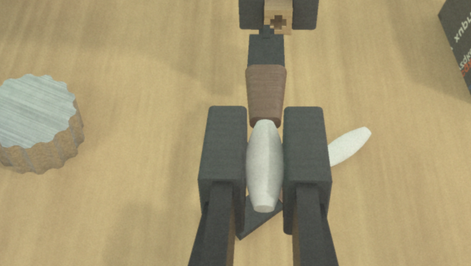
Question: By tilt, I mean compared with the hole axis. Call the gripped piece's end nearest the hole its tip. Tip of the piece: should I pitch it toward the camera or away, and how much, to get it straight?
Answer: Toward, 2°
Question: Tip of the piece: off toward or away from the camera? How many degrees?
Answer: Away, 2°
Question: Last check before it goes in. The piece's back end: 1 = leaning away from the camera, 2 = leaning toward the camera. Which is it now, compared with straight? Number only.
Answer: 2
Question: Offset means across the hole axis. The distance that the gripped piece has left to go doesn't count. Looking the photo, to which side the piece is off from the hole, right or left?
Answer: Left
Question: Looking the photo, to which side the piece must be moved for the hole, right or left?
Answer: Right
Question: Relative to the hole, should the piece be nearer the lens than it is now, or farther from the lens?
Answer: Farther
